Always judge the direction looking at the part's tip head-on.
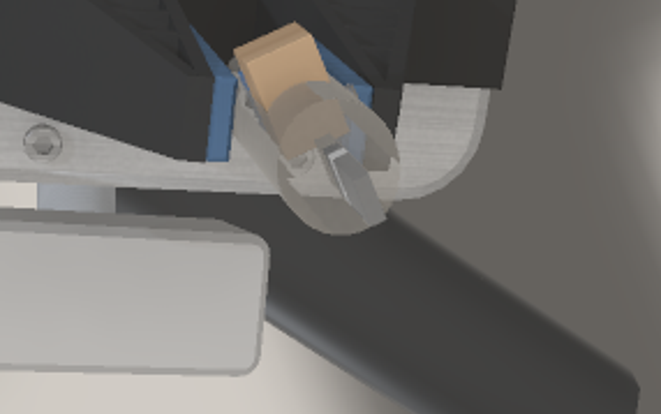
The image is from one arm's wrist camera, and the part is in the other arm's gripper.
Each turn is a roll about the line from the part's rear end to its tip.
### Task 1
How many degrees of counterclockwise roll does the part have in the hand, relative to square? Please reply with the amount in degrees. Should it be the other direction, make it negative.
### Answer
29
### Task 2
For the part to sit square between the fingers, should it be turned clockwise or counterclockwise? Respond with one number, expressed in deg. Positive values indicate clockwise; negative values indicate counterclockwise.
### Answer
29
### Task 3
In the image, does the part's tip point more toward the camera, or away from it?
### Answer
toward
